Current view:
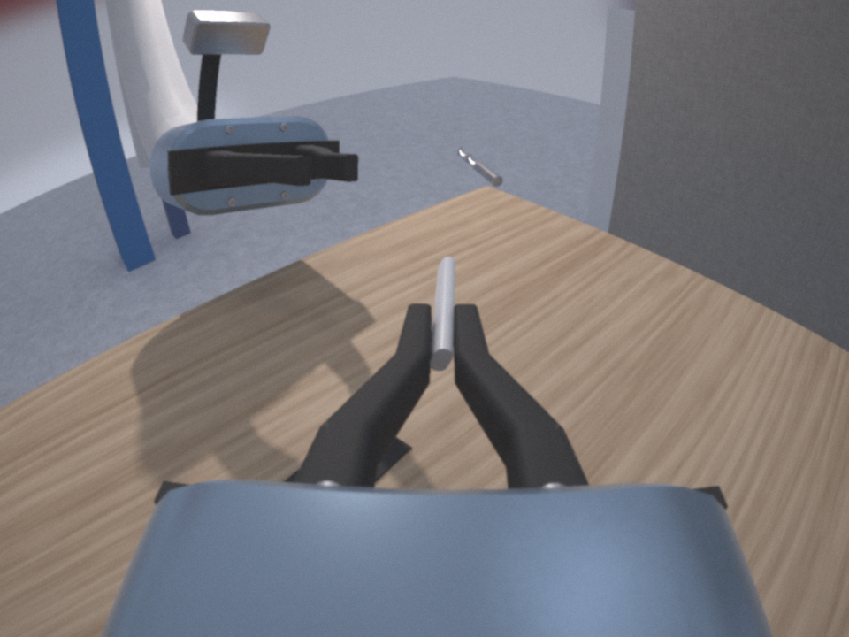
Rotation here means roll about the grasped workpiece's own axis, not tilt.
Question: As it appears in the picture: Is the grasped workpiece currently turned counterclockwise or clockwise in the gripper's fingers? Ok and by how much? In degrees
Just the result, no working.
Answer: clockwise, 24°

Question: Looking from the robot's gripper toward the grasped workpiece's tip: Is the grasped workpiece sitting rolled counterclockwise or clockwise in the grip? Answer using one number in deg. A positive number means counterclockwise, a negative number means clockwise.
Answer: -24

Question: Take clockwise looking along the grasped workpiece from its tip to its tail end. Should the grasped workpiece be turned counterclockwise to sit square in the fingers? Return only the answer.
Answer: no

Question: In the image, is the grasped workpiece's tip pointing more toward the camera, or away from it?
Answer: away
